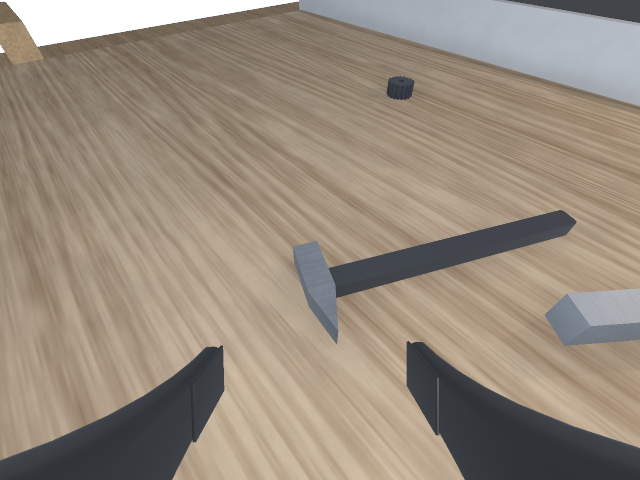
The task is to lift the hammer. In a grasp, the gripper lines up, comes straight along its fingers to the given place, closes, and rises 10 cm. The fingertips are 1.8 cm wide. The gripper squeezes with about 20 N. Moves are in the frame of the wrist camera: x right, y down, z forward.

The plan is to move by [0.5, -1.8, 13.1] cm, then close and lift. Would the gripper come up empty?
No.
